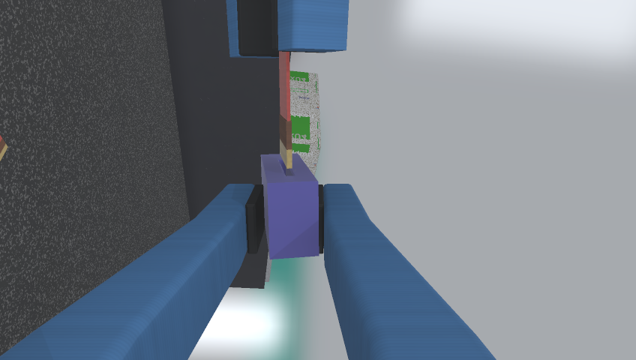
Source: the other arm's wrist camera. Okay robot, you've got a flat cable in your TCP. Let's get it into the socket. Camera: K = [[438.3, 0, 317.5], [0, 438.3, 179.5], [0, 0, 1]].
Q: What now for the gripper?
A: It's lined up and straight, so slide it straight in.
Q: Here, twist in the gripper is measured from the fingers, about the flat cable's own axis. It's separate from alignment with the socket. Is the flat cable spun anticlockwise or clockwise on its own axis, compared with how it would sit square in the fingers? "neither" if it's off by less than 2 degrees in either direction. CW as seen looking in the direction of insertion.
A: Clockwise
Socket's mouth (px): (285, 166)
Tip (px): (285, 160)
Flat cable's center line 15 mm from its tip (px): (284, 94)
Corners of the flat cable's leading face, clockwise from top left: (279, 154), (284, 154), (292, 168), (286, 168)
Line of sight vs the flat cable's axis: 80 degrees
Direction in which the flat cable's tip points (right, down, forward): [0.00, 0.97, 0.22]
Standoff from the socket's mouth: 1.5 mm
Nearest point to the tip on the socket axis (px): (285, 160)
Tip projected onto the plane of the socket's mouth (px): (285, 166)
